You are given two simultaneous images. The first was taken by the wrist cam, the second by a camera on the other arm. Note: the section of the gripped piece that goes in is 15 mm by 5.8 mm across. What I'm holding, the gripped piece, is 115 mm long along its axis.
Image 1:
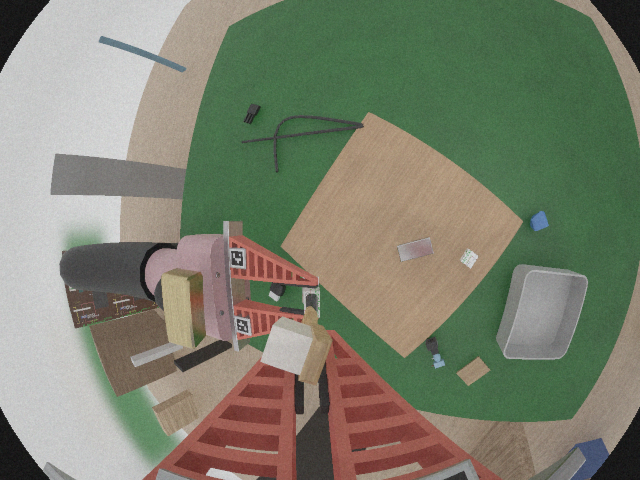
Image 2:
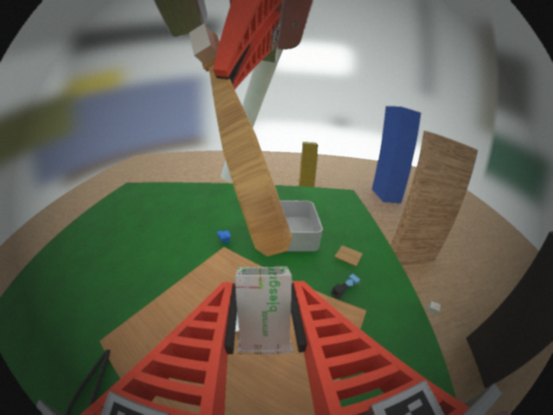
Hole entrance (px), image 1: [311, 304]
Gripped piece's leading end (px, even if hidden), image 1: [307, 316]
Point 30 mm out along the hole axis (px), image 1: [313, 322]
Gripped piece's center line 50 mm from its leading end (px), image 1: [309, 324]
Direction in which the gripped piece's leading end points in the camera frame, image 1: [-0.07, 0.25, 0.97]
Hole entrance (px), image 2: [263, 271]
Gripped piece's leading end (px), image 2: [277, 252]
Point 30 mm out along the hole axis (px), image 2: [262, 195]
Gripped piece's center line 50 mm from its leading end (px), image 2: [235, 131]
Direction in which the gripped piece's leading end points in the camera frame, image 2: [0.33, 0.94, 0.01]
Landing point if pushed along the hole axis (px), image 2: [277, 273]
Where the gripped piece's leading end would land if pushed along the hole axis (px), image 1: [307, 311]

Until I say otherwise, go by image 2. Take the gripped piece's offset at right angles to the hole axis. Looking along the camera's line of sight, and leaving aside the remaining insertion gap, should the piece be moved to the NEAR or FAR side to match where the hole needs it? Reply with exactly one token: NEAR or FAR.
FAR

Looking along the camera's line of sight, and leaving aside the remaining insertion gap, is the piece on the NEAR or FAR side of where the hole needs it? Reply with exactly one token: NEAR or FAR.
NEAR

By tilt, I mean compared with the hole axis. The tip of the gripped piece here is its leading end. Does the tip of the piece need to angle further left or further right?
Further left

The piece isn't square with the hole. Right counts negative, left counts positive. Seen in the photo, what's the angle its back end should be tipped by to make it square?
-19°

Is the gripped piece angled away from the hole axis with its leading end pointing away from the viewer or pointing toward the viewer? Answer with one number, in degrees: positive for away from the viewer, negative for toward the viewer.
1

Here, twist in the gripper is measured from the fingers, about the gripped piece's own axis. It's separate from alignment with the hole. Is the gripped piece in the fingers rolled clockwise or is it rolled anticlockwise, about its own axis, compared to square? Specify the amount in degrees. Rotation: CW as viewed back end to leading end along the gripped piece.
Clockwise, 19 deg

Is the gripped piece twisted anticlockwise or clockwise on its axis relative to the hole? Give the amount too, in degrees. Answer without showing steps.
Clockwise, 19 deg

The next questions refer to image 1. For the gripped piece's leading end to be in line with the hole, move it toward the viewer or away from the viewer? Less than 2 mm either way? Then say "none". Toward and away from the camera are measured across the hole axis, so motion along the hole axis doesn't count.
Toward

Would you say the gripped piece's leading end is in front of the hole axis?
No
